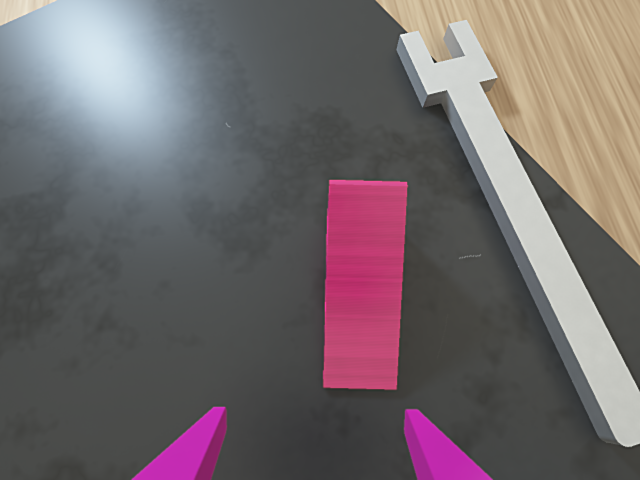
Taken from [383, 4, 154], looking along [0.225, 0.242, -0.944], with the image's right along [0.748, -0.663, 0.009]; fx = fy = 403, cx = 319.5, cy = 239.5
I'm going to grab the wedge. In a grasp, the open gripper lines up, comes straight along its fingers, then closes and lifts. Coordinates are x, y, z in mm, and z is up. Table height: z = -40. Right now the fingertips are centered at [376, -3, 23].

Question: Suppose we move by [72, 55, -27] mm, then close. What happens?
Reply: It's held firmly, and lifts cleanly.

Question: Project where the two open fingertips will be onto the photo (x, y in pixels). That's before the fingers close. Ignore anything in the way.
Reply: [294, 188] and [416, 190]

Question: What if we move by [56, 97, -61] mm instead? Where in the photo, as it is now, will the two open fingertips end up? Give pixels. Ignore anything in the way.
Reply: [222, 181] and [322, 183]

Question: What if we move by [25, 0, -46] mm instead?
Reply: [297, 364] and [424, 366]

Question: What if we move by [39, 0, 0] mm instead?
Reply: [323, 328] and [489, 330]

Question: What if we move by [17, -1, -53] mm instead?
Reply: [284, 380] and [407, 381]

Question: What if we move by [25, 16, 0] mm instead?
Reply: [257, 320] and [422, 322]
